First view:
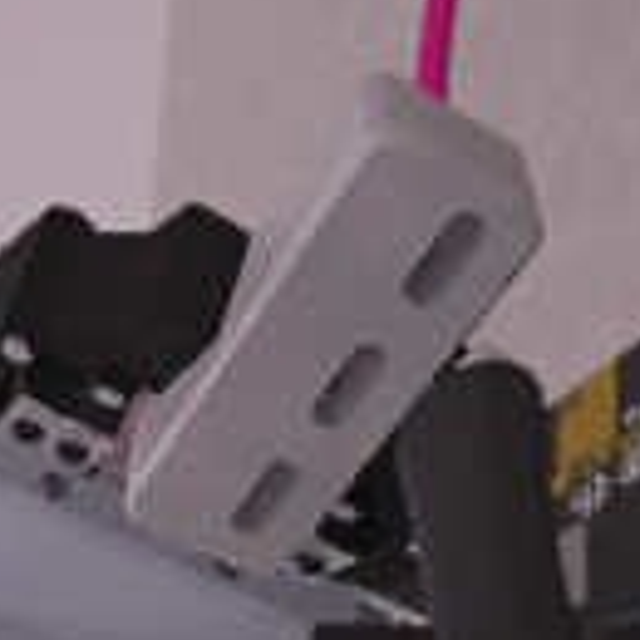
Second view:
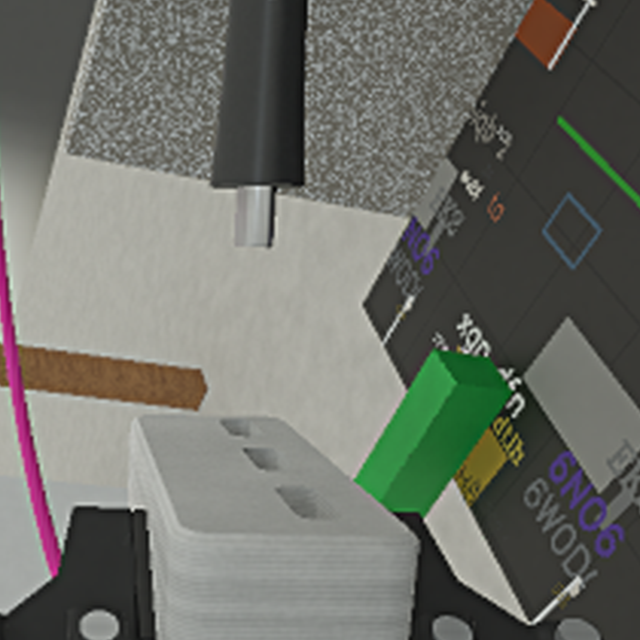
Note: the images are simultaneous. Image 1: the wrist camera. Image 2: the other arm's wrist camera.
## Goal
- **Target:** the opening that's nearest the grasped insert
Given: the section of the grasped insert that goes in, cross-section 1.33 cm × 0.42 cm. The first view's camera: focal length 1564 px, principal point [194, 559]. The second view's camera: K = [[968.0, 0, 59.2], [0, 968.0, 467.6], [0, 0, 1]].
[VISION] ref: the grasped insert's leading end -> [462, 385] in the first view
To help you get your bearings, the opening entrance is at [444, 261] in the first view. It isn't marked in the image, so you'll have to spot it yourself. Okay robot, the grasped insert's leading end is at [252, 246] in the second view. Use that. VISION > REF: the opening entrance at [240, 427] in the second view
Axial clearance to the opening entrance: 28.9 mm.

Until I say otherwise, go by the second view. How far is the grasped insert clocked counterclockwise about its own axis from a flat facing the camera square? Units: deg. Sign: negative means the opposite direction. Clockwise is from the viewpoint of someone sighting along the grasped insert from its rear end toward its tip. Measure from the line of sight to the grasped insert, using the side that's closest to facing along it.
11
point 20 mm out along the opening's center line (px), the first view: [456, 342]
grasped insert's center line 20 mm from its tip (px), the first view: [478, 490]
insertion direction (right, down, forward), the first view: [0.05, -0.63, 0.77]
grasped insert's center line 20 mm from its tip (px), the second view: [260, 111]
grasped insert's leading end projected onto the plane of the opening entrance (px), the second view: [241, 427]
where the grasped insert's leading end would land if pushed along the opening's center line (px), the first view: [443, 263]
